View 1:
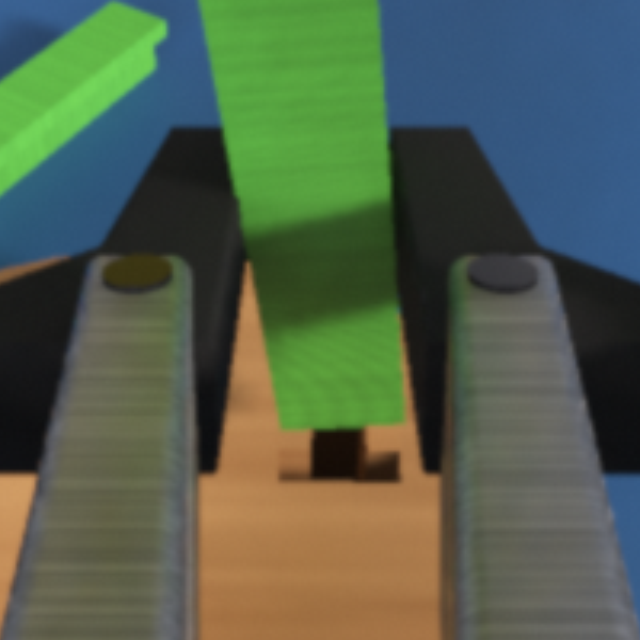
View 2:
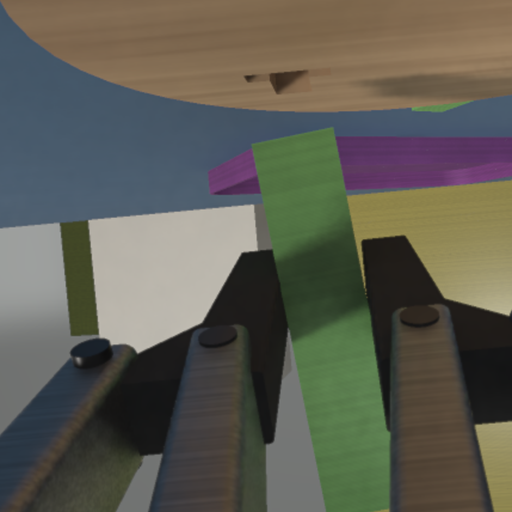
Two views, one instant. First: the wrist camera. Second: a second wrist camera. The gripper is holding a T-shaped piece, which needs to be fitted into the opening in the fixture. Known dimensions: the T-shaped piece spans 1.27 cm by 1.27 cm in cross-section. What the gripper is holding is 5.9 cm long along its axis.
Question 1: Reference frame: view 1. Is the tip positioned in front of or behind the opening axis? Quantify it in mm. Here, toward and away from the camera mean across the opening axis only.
0.0 mm
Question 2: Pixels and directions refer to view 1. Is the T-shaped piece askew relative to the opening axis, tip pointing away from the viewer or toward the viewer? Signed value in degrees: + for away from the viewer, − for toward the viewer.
0
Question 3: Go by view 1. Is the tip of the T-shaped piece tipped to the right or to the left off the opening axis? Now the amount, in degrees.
7° right
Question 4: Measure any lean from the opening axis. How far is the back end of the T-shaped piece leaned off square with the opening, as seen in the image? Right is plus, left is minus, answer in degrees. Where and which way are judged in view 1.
-7°
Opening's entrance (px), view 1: [338, 430]
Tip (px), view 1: [342, 377]
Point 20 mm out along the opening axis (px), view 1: [346, 311]
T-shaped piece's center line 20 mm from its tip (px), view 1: [325, 243]
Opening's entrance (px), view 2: [290, 83]
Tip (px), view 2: [295, 141]
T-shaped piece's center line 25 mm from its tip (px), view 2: [325, 292]
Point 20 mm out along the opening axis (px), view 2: [301, 207]
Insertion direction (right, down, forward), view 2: [-0.08, -1.00, -0.04]
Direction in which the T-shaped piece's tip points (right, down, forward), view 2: [-0.20, -0.98, -0.04]
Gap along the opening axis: 9.4 mm
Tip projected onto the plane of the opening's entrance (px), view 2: [290, 83]
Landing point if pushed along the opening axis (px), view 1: [338, 430]
